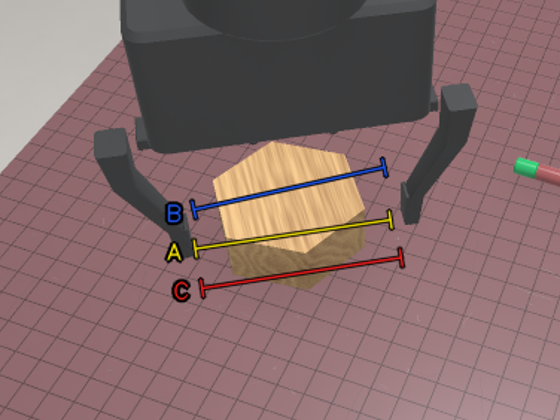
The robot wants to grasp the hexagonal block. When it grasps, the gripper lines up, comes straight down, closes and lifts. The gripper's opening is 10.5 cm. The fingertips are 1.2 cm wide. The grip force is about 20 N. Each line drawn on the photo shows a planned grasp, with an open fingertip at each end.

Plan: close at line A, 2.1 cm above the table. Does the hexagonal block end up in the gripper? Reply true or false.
true
